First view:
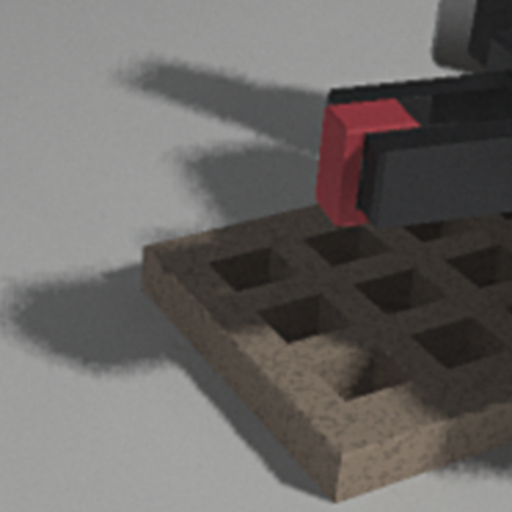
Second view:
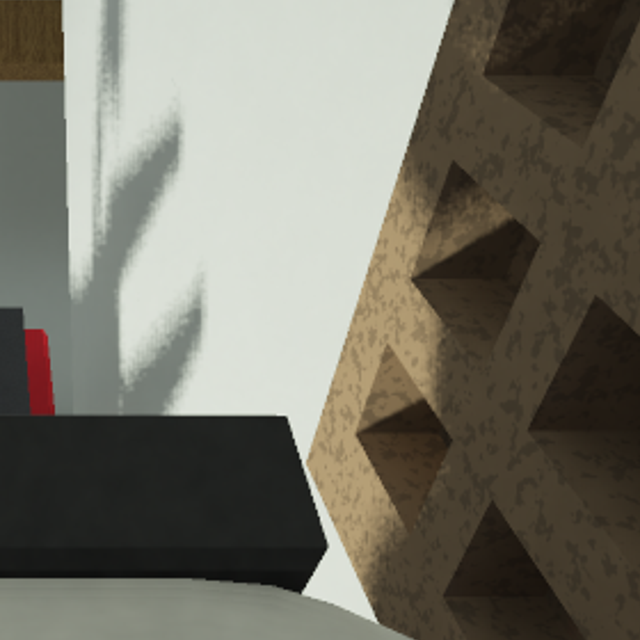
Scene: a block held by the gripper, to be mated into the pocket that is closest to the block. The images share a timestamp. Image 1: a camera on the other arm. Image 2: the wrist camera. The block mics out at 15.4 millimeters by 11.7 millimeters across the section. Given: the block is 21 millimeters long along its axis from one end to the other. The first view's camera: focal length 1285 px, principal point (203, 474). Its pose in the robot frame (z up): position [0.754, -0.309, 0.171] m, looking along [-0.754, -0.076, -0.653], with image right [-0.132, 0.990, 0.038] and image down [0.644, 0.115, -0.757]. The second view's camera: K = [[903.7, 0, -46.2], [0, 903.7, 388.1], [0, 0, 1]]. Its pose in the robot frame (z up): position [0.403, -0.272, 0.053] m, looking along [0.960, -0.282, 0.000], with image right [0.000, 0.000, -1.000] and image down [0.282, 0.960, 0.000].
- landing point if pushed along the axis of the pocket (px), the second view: (380, 402)
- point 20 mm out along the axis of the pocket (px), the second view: (237, 436)
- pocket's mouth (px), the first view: (361, 372)
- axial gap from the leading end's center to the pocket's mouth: 43.0 mm
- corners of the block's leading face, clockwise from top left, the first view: (318, 202), (380, 194), (401, 218), (337, 227)
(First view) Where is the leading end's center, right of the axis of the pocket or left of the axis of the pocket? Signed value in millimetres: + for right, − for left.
-5.2
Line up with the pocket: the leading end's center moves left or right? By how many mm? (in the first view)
right, 5.2 mm
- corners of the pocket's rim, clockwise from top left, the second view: (387, 341), (452, 439), (410, 535), (354, 433)
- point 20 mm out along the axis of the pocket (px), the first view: (372, 298)
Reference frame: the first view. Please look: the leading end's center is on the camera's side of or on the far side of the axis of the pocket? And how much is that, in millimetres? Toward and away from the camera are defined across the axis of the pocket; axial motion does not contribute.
camera's side, 3.7 mm
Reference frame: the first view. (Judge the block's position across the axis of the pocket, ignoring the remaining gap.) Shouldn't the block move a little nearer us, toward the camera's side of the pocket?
No
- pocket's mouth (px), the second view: (398, 436)
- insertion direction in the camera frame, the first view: [-0.04, 0.76, 0.65]
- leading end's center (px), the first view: (359, 210)
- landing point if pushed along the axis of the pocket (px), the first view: (337, 379)
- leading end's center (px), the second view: (48, 402)
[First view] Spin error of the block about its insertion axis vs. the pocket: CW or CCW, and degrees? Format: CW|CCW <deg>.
CW 10.5
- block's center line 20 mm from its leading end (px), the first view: (371, 119)
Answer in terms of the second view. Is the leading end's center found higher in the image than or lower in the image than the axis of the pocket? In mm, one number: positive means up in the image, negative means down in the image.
4.3
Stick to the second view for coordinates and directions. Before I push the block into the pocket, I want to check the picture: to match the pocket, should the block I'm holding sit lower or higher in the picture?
lower
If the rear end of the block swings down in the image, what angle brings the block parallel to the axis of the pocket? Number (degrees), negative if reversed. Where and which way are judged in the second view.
0.0
